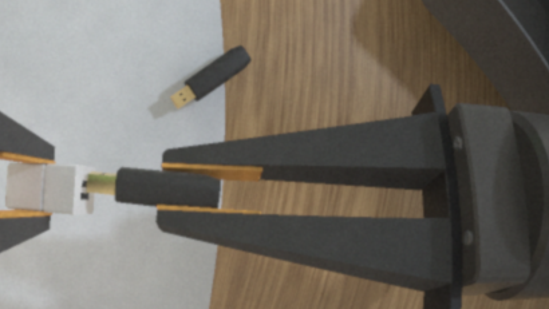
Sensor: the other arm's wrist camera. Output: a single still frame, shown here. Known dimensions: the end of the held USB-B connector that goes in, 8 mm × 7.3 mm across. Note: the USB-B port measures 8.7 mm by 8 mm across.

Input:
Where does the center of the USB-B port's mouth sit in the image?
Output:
x=85, y=190
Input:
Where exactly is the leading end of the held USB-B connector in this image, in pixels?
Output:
x=89, y=181
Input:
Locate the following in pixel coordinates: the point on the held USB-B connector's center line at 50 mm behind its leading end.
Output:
x=213, y=194
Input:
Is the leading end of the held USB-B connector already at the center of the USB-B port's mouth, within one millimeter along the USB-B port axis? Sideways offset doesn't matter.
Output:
yes
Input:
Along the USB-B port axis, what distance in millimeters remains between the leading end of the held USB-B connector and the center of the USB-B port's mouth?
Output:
0.9 mm
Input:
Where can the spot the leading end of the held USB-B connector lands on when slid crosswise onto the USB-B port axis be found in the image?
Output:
x=87, y=190
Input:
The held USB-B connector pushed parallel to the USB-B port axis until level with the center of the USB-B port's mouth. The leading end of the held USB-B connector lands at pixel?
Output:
x=87, y=181
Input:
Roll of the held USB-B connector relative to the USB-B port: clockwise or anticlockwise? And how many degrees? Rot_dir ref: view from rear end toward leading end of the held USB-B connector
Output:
Can't tell exactly from this view: somewhere between 7 deg anticlockwise and 39 deg anticlockwise. A closer look or another angle would help.
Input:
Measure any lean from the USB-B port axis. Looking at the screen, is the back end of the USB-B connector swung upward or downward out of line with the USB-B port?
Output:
downward
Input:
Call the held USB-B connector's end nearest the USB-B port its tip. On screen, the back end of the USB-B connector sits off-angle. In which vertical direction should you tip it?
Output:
Up
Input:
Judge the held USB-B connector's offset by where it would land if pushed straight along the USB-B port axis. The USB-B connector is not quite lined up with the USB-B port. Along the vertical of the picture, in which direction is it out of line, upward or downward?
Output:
Upward
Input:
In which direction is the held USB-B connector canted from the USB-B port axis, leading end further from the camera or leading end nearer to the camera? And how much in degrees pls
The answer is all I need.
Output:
nearer, 9 deg
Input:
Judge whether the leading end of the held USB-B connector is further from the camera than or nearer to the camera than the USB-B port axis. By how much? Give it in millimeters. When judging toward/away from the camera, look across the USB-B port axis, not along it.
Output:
further, 1.4 mm
